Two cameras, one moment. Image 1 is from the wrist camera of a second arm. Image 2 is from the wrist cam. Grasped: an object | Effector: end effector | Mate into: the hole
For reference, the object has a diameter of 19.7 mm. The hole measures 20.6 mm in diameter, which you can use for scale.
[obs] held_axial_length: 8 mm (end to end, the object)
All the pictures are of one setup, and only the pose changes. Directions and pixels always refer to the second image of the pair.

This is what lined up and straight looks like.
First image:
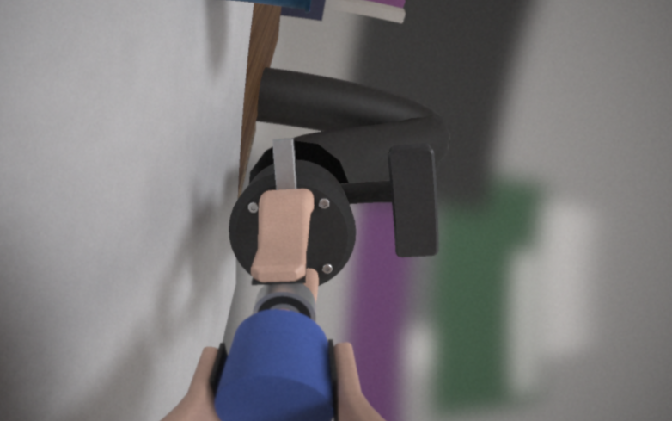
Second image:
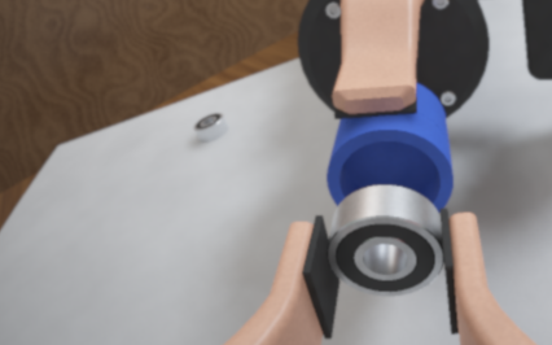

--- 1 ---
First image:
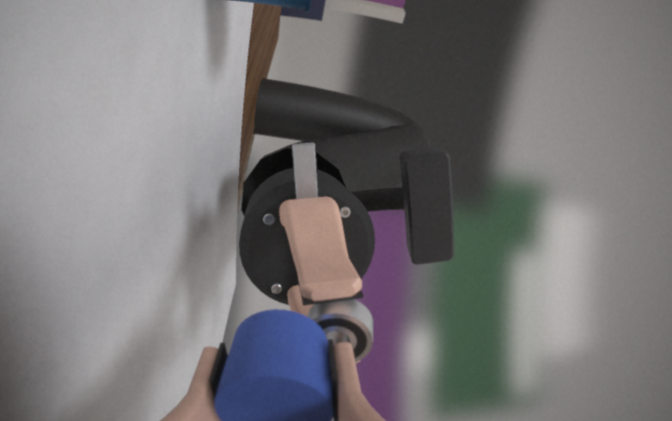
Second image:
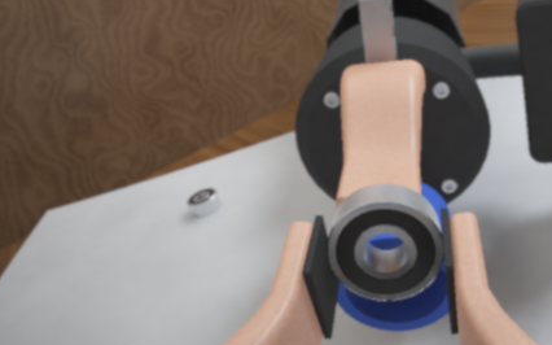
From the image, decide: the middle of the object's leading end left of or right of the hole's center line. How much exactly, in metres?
0.0022 m left
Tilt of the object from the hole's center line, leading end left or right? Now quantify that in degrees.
1 deg left
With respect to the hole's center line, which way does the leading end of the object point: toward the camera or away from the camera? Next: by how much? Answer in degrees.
10 deg away

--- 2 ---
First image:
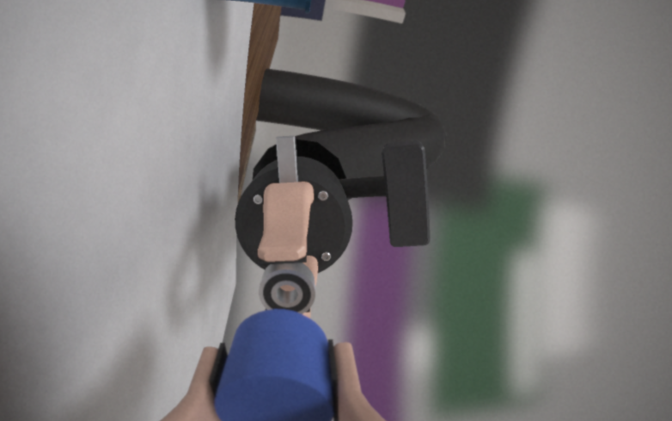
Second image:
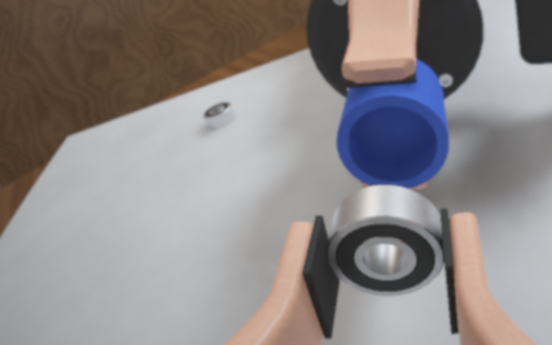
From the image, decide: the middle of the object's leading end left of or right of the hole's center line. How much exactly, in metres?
0.0001 m left
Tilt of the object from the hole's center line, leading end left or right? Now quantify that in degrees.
0 deg
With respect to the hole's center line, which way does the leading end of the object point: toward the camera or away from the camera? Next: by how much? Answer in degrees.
0 deg

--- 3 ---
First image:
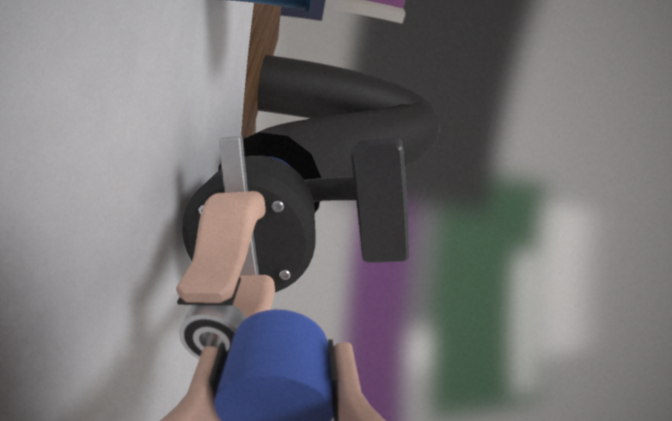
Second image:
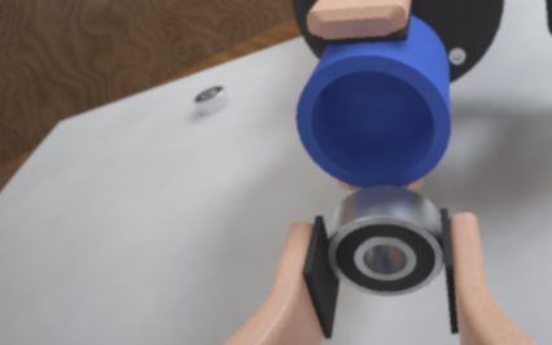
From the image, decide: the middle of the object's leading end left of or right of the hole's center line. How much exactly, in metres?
0.0056 m right
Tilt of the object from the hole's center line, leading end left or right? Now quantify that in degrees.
3 deg left
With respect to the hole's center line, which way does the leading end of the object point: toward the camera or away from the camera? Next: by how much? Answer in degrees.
1 deg away

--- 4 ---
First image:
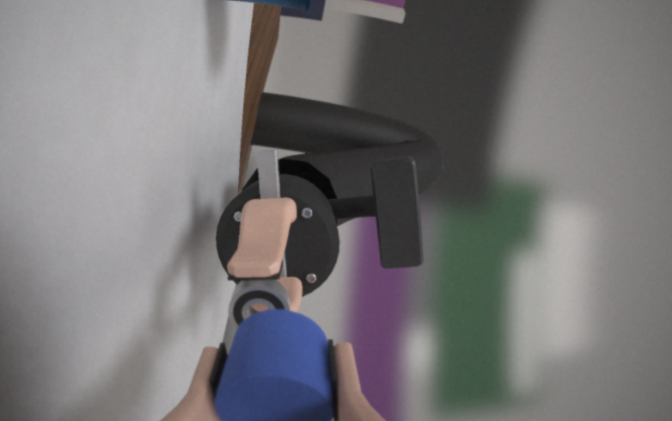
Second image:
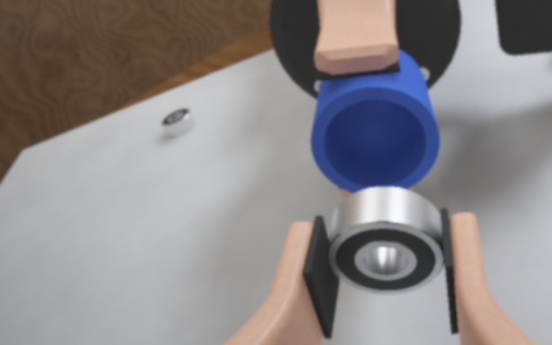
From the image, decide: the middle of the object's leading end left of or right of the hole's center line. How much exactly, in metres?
0.0012 m right
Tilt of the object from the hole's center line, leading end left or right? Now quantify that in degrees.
5 deg right
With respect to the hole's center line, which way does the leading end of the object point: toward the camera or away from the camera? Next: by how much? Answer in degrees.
5 deg toward

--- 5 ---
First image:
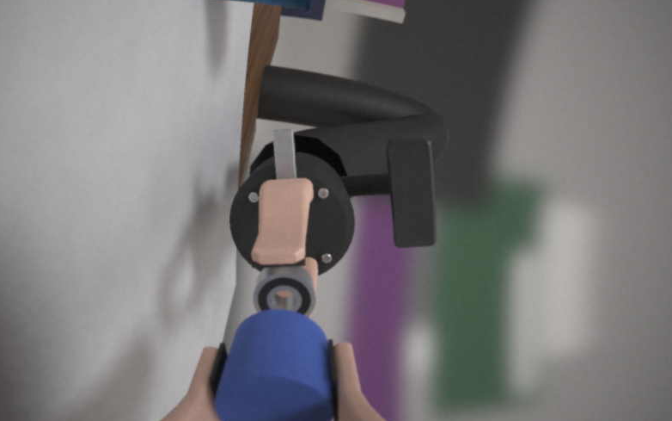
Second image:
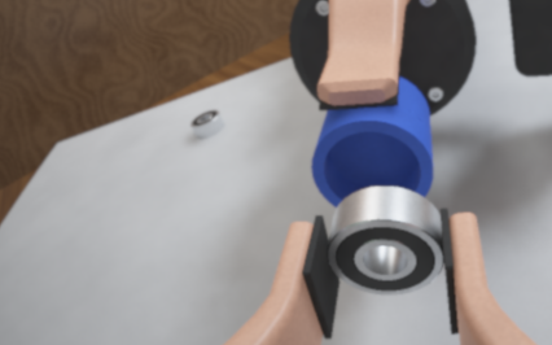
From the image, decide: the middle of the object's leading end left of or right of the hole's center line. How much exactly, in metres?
0.0039 m right
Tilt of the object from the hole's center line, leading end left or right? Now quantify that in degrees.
0 deg
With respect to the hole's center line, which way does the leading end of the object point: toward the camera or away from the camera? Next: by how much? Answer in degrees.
3 deg toward
